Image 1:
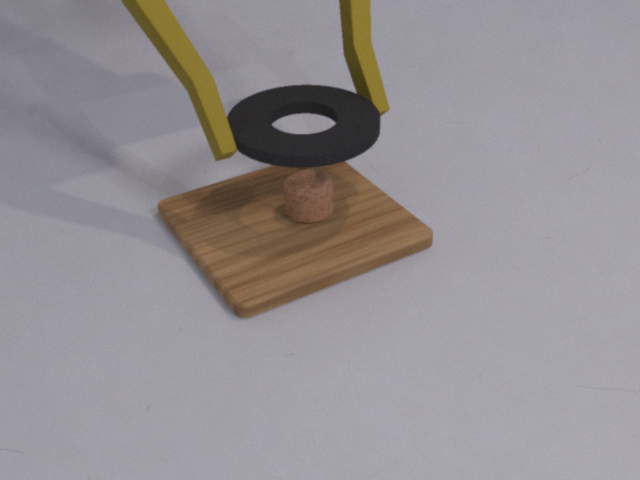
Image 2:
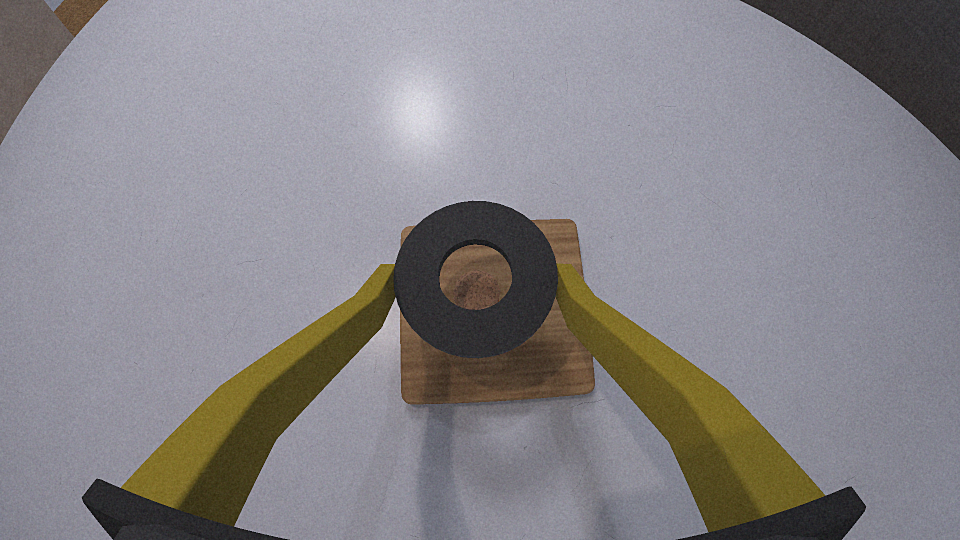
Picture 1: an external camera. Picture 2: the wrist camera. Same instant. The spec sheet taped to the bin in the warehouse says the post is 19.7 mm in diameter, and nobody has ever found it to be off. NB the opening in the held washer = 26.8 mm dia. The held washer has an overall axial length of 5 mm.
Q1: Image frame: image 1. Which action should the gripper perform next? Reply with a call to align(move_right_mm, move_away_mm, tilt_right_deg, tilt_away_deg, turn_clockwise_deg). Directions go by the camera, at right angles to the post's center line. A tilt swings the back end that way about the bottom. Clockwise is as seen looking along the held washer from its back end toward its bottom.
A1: align(0.5, -1.0, -1, 1, 0)
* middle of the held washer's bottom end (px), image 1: (303, 129)
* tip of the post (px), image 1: (307, 179)
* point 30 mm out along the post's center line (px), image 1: (304, 111)
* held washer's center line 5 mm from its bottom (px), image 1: (303, 117)
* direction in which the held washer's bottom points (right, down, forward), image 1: [0.01, 0.81, 0.58]
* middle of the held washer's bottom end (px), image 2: (475, 278)
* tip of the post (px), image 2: (476, 291)
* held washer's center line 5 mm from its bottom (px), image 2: (475, 273)
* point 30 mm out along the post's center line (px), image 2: (475, 268)
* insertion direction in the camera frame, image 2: [0.00, 0.31, 0.95]
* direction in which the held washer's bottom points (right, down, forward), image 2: [0.02, 0.33, 0.94]
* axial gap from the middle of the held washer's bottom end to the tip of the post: 21.9 mm
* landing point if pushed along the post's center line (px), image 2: (476, 293)
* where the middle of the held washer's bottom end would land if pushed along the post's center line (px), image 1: (306, 178)
